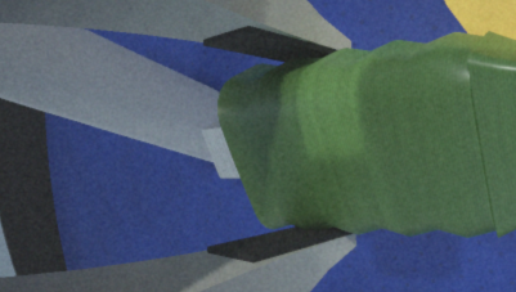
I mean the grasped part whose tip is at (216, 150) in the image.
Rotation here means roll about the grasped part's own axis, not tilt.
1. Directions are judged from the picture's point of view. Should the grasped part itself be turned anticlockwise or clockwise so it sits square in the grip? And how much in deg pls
clockwise, 26.0 degrees
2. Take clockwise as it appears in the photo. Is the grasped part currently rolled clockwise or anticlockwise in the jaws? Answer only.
anticlockwise
